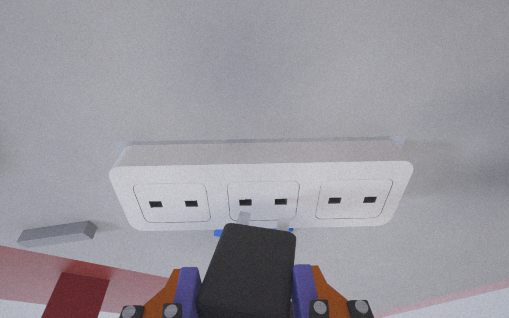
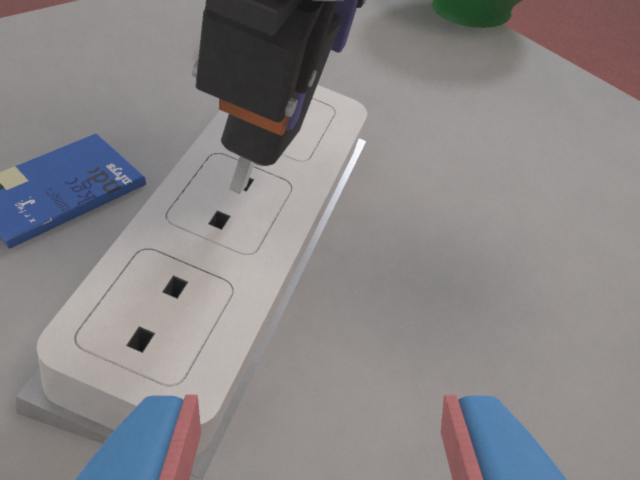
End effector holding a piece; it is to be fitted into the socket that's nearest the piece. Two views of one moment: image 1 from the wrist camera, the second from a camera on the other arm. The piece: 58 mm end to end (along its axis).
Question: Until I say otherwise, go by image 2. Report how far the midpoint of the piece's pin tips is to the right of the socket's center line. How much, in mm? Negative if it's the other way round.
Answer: 4

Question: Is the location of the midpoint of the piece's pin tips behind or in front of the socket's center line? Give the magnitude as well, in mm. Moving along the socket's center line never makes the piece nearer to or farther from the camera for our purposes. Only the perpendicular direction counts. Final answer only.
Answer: in front, 1 mm

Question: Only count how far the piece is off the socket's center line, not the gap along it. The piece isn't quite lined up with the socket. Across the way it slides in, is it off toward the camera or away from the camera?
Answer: toward

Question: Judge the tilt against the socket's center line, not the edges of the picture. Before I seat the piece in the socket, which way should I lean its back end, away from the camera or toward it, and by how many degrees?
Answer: Toward the camera, by 11 degrees.

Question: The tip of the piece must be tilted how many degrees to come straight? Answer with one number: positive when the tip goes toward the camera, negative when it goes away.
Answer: -11°

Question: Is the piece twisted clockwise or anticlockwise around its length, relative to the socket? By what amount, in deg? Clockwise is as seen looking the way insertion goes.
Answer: 0°
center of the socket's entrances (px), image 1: (263, 202)
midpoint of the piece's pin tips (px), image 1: (264, 216)
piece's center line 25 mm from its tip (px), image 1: (256, 253)
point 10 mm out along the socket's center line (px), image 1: (264, 214)
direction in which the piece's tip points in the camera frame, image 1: [0.20, -0.55, 0.81]
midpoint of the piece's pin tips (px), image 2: (248, 174)
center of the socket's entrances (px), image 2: (232, 200)
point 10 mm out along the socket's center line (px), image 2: (235, 181)
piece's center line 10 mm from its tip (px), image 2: (257, 150)
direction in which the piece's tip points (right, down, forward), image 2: [-0.34, 0.75, 0.56]
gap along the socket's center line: 15 mm
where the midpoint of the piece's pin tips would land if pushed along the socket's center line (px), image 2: (242, 205)
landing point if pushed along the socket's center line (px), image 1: (263, 197)

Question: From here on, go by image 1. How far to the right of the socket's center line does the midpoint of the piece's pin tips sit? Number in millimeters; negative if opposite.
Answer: 0

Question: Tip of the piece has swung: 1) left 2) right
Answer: 2

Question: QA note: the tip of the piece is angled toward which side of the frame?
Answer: Right
